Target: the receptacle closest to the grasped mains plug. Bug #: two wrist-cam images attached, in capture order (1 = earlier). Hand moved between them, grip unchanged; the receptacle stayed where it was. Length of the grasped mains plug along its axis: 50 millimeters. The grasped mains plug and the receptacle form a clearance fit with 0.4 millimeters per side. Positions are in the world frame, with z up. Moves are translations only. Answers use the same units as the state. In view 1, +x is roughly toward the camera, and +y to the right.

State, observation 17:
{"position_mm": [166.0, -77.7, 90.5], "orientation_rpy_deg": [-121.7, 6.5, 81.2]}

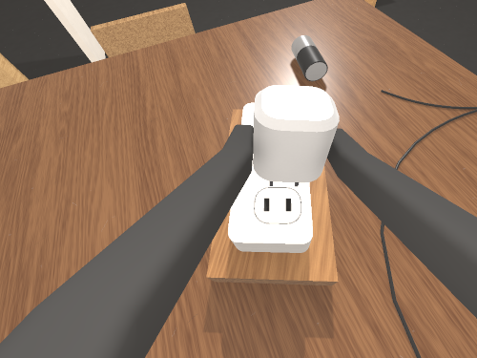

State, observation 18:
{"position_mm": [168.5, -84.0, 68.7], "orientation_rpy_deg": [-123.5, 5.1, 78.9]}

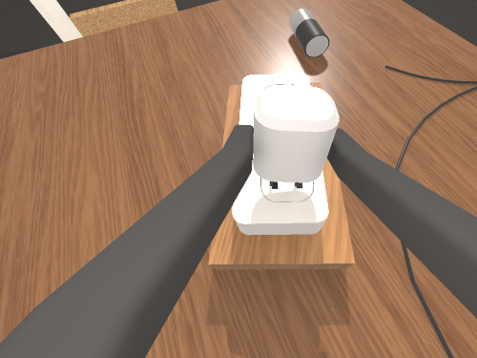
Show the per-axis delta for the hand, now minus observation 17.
[2.5, -6.3, -21.8]

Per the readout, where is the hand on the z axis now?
68.7 mm

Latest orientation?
[-123.5, 5.1, 78.9]

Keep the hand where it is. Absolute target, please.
[168.5, -84.0, 68.7]
